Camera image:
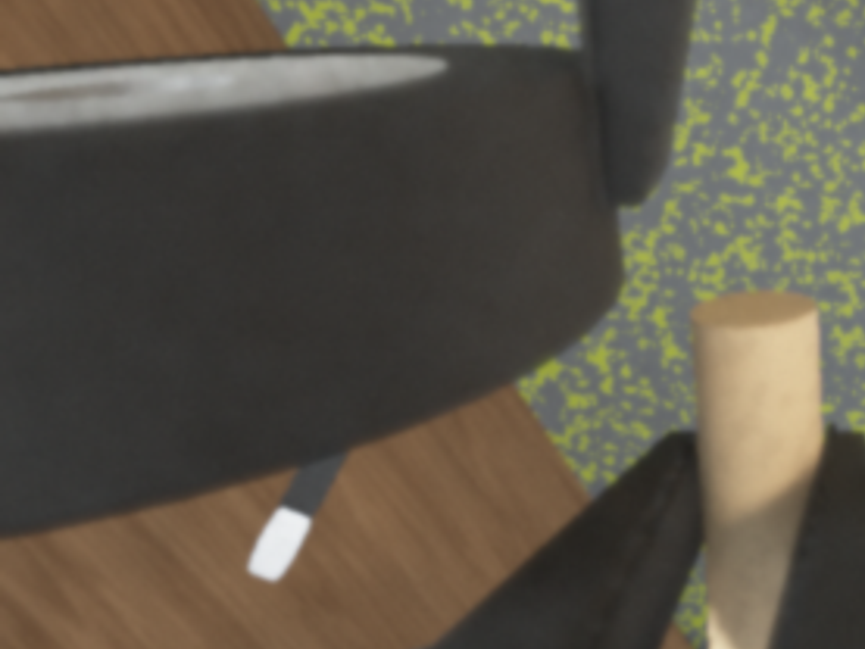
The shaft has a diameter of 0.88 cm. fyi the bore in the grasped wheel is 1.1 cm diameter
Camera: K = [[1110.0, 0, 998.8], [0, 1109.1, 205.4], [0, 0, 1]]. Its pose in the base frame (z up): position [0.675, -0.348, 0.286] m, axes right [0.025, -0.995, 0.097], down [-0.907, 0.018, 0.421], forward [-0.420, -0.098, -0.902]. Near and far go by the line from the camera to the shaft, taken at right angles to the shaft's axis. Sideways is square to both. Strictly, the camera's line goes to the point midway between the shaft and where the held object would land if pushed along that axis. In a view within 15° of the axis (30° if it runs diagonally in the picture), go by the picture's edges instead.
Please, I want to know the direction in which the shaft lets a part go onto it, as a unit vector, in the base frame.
[-0.98, 0.00, 0.21]
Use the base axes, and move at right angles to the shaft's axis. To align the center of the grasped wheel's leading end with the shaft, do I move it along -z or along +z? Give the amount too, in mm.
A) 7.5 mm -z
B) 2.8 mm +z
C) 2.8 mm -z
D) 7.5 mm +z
A
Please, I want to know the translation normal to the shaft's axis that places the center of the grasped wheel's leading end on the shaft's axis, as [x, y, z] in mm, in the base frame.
[-1.6, -34.1, -7.5]
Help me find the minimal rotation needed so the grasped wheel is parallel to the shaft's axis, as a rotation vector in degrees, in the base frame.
[0, 1, -2]
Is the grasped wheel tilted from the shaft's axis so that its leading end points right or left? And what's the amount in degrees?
2° right
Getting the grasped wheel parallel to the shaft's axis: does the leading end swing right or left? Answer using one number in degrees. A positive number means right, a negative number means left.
-2
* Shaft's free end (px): [754, 308]
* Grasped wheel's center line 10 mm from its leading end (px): [143, 185]
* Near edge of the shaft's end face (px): [769, 326]
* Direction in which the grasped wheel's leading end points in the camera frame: [0.03, 0.97, 0.23]
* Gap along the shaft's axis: 1.2 mm
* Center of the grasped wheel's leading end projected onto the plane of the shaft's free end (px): [181, 361]
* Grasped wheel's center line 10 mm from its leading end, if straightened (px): [151, 184]
